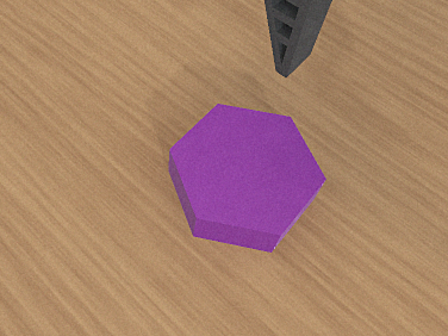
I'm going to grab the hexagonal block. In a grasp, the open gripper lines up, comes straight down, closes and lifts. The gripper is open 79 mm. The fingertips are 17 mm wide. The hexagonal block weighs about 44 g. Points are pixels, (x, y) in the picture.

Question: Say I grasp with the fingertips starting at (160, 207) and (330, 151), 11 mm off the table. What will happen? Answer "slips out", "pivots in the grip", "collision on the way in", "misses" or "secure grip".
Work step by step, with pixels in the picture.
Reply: Way in: clear.
The fingers overlap it by 7 mm from their tips.
Width at the pads: 55 mm
Once gripped, the pads press on it head-on.
Weight: about 44 g
Center of mass: (243, 174), 3 mm horizontally from the middle of where it's gripped
The pads can hold that.
Answer: secure grip
